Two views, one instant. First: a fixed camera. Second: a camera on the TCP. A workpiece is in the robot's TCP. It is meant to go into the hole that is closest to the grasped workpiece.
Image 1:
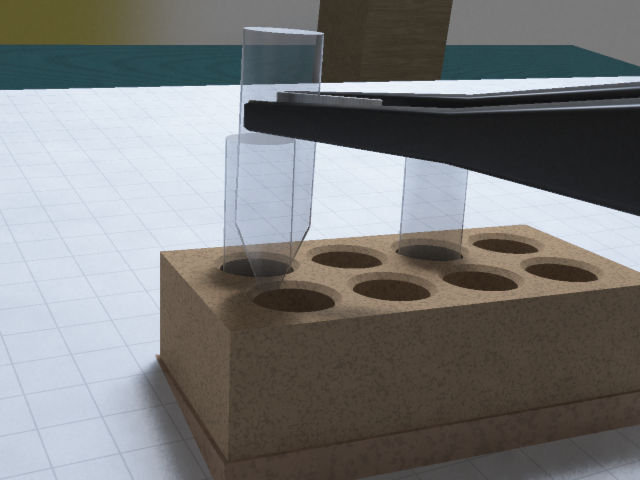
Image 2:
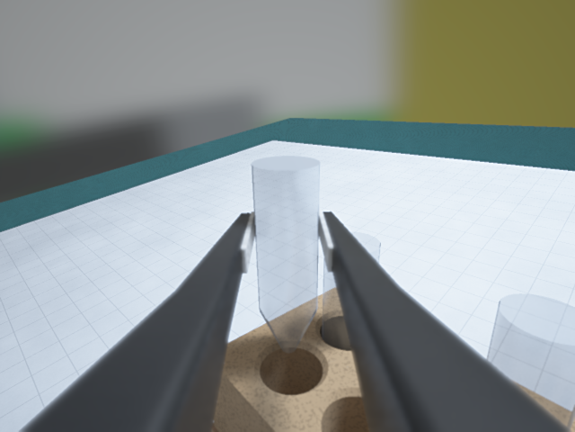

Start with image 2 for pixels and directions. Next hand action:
Shift the workpiece 0.8 mm right and 8.1 mm to the near side. Then guide it straight in.
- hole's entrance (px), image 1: (294, 295)
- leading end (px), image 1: (268, 288)
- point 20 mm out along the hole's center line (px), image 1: (297, 232)
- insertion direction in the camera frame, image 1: [-0.05, 0.96, 0.27]
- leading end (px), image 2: (288, 348)
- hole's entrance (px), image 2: (291, 365)
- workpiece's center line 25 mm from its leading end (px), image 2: (288, 296)
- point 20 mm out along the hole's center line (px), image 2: (290, 321)
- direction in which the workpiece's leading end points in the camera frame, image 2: [0.02, 0.93, 0.36]
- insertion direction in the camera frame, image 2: [0.01, 0.94, 0.33]
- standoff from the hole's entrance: 1.4 mm
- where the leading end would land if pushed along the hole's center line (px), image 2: (288, 350)
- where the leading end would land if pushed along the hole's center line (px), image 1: (268, 292)

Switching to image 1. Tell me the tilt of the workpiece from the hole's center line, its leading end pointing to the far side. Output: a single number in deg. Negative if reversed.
0

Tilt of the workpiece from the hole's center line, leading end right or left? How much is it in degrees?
left, 1°
